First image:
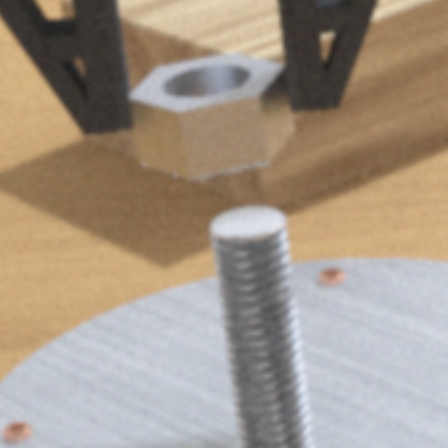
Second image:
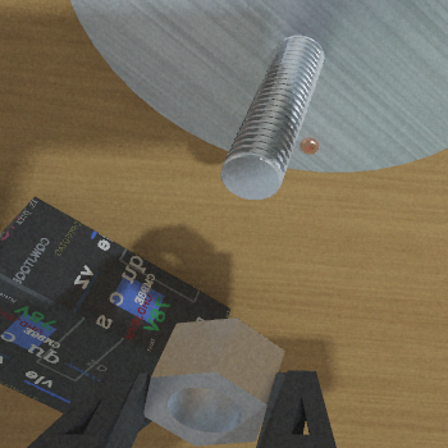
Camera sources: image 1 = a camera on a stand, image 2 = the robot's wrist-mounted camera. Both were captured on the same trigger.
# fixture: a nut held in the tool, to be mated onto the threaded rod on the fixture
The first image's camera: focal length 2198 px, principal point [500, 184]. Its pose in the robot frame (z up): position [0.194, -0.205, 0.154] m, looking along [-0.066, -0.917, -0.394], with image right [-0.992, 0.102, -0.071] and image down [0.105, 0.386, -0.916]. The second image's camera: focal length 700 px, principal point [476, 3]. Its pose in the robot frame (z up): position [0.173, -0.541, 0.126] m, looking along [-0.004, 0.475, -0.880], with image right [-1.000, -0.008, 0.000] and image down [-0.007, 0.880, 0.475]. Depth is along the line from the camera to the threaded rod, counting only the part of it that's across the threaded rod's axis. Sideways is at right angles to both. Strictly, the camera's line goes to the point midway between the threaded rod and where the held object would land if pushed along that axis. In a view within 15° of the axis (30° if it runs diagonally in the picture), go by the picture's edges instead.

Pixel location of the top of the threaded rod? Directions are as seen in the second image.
[250, 178]
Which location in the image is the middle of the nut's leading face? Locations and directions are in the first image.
[218, 148]
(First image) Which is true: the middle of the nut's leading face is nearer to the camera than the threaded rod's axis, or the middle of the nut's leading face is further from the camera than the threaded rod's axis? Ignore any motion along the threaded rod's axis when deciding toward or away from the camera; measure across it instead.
nearer
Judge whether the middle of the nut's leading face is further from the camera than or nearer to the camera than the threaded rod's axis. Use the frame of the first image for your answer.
nearer
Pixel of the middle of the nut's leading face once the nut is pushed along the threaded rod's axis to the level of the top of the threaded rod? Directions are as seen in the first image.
[236, 284]
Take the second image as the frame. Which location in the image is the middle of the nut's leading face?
[226, 354]
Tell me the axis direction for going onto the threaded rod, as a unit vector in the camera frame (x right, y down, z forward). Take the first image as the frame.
[0.07, 0.92, 0.39]
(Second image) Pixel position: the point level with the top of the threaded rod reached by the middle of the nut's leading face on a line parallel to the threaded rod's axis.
[258, 260]
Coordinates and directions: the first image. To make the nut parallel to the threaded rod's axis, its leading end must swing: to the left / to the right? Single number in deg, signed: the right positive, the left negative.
-2
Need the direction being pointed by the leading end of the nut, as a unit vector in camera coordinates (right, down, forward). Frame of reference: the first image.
[0.11, 0.91, 0.40]
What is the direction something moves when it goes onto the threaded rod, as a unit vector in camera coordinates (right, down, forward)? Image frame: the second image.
[0.00, -0.47, 0.88]
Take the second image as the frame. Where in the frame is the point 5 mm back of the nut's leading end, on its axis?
[214, 386]
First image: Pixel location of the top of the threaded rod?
[247, 221]
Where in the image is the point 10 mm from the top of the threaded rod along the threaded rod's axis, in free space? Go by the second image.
[231, 226]
